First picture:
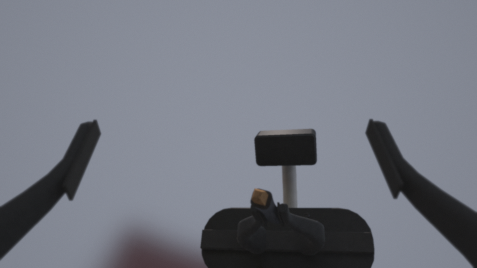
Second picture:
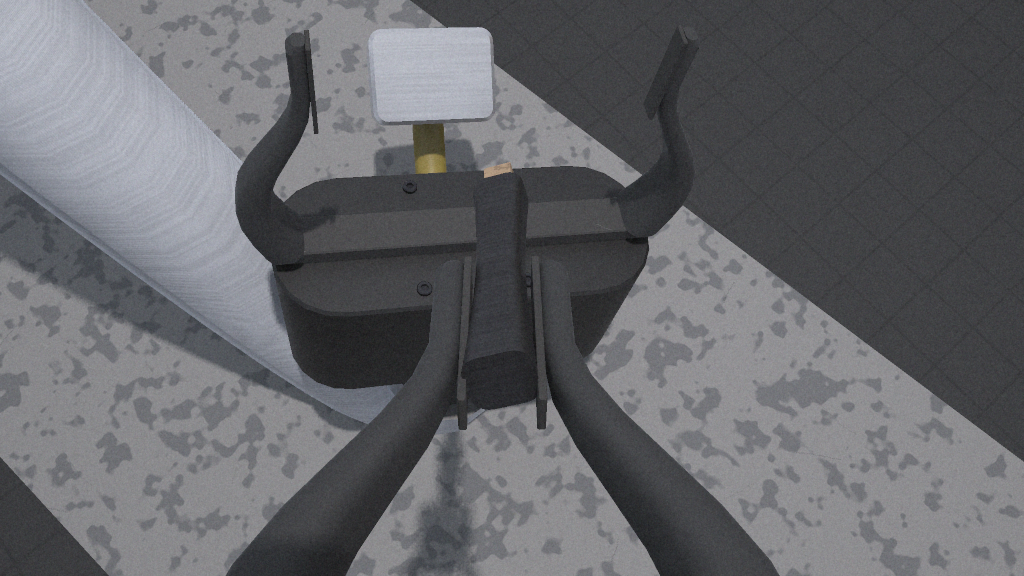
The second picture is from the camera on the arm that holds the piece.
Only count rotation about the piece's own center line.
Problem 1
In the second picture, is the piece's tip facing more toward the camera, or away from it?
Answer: away

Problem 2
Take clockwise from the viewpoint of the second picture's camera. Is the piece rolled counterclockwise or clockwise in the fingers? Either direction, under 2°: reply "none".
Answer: counterclockwise
